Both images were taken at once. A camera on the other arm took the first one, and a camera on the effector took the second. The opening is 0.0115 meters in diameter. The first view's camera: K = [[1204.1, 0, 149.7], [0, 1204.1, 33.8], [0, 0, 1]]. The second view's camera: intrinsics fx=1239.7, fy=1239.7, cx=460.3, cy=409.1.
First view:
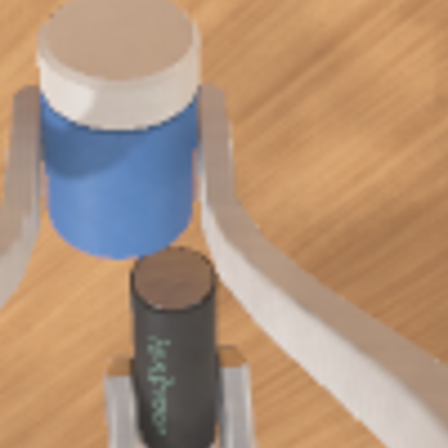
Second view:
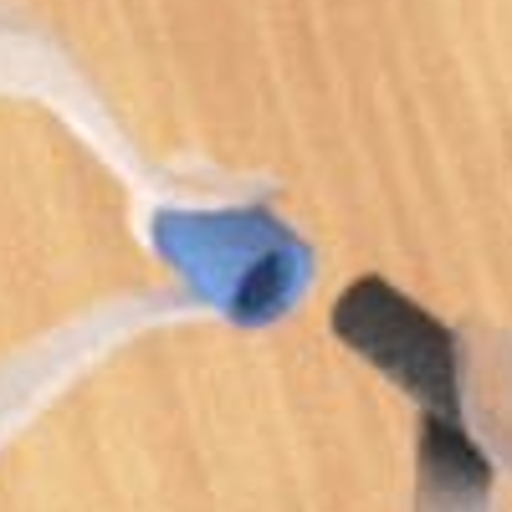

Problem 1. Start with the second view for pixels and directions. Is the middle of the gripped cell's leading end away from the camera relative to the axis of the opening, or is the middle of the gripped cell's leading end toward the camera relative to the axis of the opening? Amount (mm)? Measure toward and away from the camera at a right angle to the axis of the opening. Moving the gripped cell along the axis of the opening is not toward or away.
Toward, 2.4 mm

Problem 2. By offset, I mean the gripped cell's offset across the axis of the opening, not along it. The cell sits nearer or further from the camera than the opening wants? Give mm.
Nearer, 2.4 mm.
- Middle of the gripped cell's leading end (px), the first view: [173, 277]
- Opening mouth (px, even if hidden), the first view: [120, 203]
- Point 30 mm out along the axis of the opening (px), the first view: [122, 371]
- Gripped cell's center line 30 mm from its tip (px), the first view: [177, 423]
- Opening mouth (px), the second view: [272, 284]
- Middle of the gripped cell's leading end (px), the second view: [355, 303]
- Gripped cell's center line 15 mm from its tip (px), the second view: [432, 363]
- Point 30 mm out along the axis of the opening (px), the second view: [413, 411]
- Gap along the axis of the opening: 13.7 mm
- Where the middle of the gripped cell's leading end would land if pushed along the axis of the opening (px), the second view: [291, 248]
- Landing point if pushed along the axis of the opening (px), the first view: [175, 195]

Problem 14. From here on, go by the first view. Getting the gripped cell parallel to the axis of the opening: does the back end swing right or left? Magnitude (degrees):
Left, 2 degrees

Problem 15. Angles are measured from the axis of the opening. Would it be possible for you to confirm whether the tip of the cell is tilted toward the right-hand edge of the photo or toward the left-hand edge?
It is tilted toward the left-hand edge.
